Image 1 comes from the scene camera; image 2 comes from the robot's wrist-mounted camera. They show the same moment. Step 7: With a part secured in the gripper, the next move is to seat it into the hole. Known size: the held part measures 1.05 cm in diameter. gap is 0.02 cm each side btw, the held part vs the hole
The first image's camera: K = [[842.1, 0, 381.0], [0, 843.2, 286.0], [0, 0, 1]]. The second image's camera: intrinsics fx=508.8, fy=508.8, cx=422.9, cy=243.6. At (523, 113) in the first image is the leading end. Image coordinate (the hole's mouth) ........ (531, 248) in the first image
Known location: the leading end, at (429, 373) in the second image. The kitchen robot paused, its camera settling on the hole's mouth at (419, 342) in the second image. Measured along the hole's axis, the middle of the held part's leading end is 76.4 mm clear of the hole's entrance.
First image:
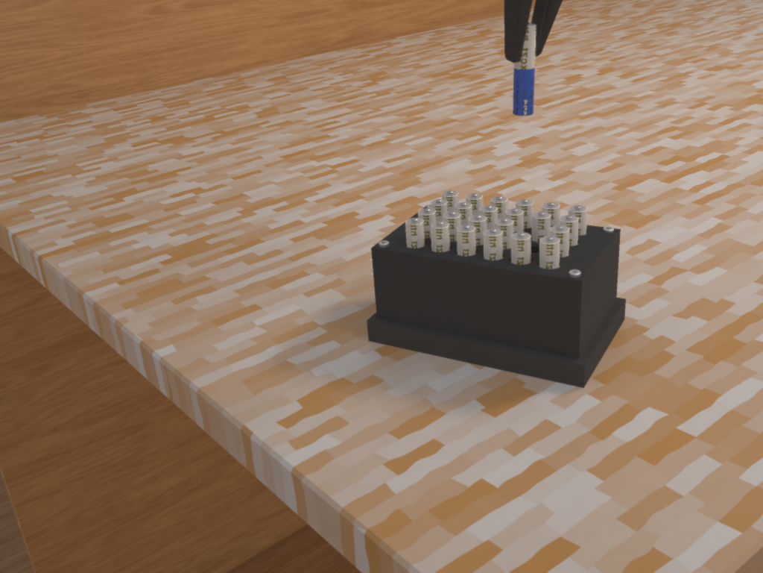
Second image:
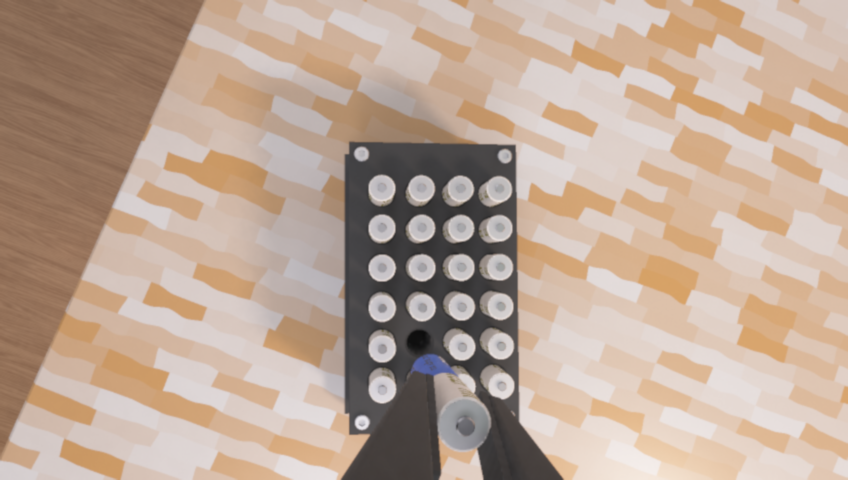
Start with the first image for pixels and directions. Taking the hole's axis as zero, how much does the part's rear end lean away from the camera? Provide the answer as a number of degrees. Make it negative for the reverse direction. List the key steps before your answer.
If it were straight, the part would be seen about 75° from end-on
It's seen about 77° from end-on
Its rear end leans 77 - 75 = 2° further from the camera, so its leading end points nearer to the camera
=> 2
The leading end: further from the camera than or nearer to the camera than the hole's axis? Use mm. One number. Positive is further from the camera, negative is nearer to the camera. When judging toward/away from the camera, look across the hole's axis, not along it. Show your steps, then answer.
Leading end at (523, 113), hole at (531, 248)
Gap along the axis ≈ 76.4 mm
Pushed straight in, it lands at (522, 250)
Its miss has a component of 1.9 px nearer to the camera
Scale that way ≈ 0.73 px/mm
Offset = 1.9 / 0.73 = 2.6 mm
=> -2.6
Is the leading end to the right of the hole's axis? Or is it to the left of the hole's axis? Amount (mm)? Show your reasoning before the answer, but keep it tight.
Leading end at (523, 113), hole at (531, 248)
Gap along the axis ≈ 76.4 mm
Pushed straight in, it lands at (522, 250)
Its miss has a component of 8.6 px to the left
Scale that way ≈ 1.83 px/mm
Offset = 8.6 / 1.83 = 4.7 mm
=> Left, 4.7 mm
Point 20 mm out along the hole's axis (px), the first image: (531, 214)
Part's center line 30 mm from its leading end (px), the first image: (524, 53)
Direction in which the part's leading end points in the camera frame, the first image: [0.04, 0.91, 0.41]
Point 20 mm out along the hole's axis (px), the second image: (424, 350)
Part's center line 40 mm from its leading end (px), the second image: (460, 418)
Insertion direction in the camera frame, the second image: [-0.10, 0.04, 0.99]
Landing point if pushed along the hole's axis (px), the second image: (409, 334)
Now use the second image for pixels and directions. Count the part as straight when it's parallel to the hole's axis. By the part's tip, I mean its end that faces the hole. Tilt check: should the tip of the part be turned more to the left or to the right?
right
